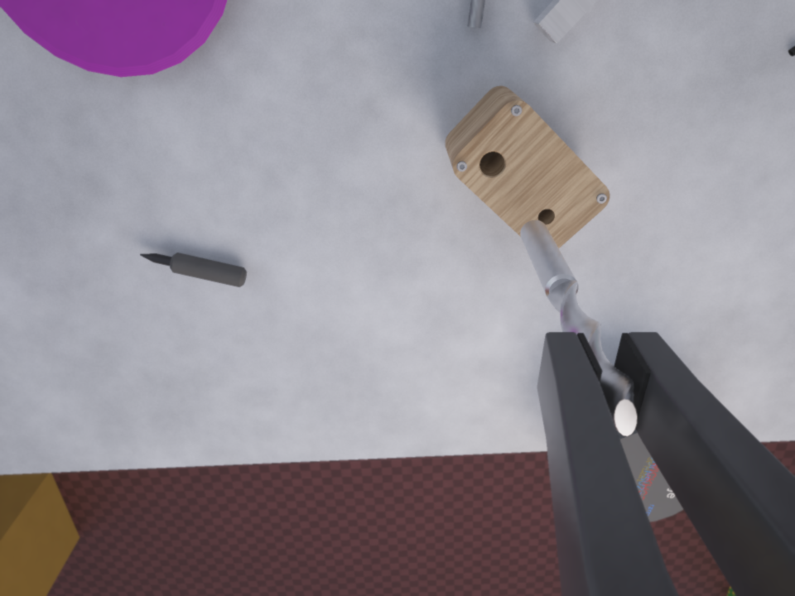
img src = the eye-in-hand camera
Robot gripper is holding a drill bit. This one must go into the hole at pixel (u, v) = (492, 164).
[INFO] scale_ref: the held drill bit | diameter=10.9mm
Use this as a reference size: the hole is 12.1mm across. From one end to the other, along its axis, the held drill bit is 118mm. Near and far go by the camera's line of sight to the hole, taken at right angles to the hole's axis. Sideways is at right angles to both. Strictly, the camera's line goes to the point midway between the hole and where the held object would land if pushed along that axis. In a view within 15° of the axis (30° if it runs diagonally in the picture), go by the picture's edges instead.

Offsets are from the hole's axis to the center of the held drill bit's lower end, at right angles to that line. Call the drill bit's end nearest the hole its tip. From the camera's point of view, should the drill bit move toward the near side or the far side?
Toward the near side.

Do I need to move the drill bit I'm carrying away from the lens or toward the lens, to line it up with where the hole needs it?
I need to move it toward the lens.

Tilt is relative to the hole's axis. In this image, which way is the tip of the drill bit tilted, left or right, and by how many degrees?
Right, 1.6 degrees
